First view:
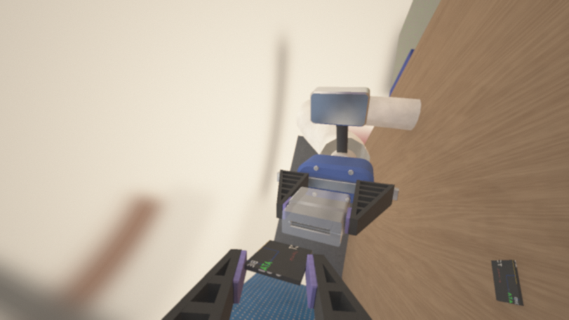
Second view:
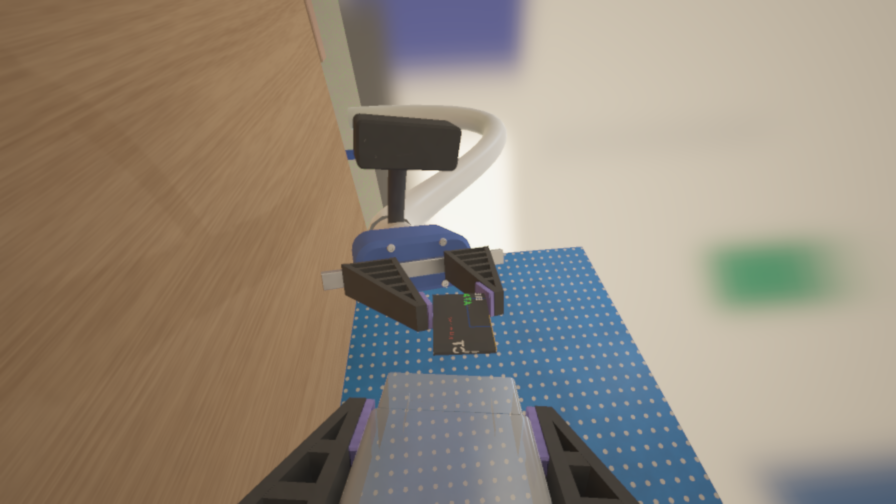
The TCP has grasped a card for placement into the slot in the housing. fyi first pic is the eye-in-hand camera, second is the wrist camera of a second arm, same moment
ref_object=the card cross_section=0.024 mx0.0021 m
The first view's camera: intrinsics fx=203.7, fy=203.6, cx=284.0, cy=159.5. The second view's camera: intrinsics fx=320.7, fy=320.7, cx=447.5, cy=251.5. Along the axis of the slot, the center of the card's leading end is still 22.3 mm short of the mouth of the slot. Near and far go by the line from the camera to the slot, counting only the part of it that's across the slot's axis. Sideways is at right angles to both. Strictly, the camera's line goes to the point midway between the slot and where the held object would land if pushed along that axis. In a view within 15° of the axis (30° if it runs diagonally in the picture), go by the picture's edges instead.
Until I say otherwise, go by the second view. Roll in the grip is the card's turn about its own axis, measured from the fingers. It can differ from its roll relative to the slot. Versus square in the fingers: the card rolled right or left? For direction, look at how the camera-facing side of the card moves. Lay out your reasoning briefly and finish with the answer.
Across its leading end, its midline runs from [433, 354] to [496, 352]
Square in the fingers, that would run from [433, 352] to [496, 353]
So it's rolled about 4° left
So: Left
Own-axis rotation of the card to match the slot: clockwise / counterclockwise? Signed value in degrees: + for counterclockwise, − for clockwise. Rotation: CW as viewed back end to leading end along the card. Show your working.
Across its leading end, its midline runs from [433, 354] to [496, 352]
Matched to the slot, that would run from [433, 353] to [496, 352]
So it's rolled about 1° clockwise
So: 1
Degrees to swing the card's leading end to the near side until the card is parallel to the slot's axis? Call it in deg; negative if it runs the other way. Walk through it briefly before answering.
Leading end at [465, 353]
30 mm back along its center line: [458, 298]
If it were straight, that would be at [464, 313]
The difference has a component of 16.7 px to the near side
At about 1.97 px/mm, that's 16.7 / 1.97 = 8.5 mm
Its back end leans asin(8.5 / 30) = 16° that way, so its leading end points to the far side
So: 16
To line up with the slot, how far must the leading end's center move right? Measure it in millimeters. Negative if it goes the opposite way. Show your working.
Leading end at [465, 353], slot at [450, 397]
Gap along the axis ≈ 22.3 mm
Pushed straight in, it lands at [466, 397]
Its miss has a component of 16.2 px right
Scale that way ≈ 3.24 px/mm
Offset = 16.2 / 3.24 = 5.0 mm
So: -5.0
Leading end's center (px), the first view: [290, 246]
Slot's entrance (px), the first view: [309, 228]
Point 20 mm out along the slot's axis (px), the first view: [300, 246]
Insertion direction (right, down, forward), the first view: [0.37, -0.21, 0.90]
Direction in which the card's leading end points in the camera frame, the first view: [0.27, 0.07, 0.96]
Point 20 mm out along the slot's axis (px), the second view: [451, 356]
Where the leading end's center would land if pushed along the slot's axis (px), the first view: [302, 226]
